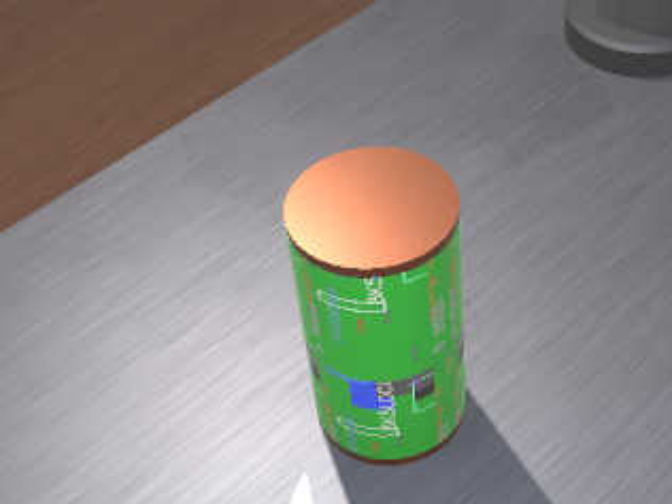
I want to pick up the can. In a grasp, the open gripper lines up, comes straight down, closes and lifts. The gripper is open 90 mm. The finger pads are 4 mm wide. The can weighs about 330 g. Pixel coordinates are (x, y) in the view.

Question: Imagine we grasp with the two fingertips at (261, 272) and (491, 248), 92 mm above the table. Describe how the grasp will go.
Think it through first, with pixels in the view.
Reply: Way in: clear.
The fingers overlap it by 30 mm from their tips.
Width at the pads: 65 mm
Once gripped, the pads press on it head-on.
Weight: about 330 g
Center of mass: (382, 312), 1 mm horizontally from the middle of where it's gripped
The pads can hold that.
Answer: It's held firmly, and lifts cleanly.
